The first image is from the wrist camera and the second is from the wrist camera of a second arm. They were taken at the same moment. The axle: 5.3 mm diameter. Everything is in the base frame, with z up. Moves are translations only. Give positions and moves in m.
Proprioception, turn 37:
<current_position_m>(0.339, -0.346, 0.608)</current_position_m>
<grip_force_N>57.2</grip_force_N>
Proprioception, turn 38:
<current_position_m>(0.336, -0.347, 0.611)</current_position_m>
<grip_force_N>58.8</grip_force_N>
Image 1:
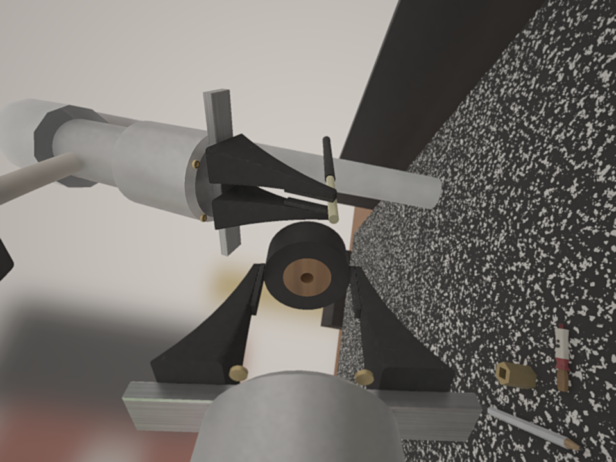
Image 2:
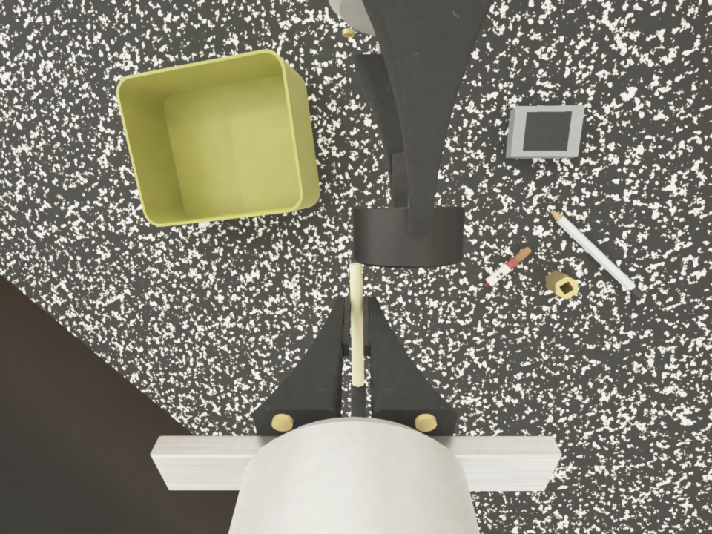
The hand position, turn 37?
(0.339, -0.346, 0.608)

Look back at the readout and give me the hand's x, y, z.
(0.336, -0.347, 0.611)
